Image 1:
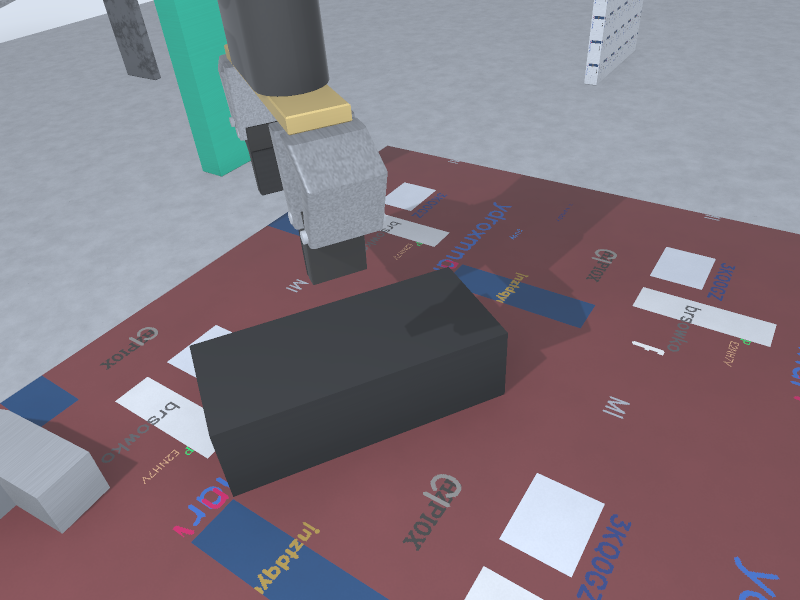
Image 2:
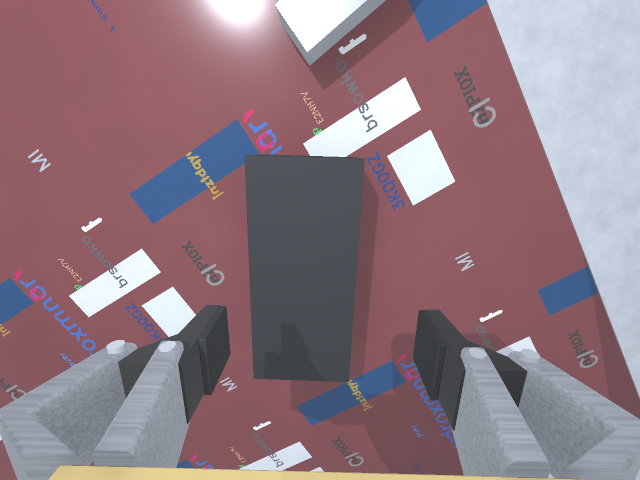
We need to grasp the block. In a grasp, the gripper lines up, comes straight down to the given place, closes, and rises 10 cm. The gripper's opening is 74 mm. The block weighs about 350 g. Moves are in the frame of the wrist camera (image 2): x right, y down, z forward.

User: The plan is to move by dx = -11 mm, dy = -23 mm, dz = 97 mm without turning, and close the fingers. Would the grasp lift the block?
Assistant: Yes

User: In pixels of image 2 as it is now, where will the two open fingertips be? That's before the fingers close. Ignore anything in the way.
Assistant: (254, 257) and (357, 259)

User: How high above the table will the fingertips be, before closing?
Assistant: 4 mm

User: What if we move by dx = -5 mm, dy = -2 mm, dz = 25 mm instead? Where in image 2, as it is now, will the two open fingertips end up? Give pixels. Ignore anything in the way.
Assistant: (233, 310) and (387, 313)

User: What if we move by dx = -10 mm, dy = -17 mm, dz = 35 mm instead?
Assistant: (230, 277) and (373, 280)

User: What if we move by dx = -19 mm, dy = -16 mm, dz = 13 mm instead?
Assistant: (195, 284) and (362, 288)

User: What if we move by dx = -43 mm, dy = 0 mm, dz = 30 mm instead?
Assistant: (161, 311) and (309, 314)
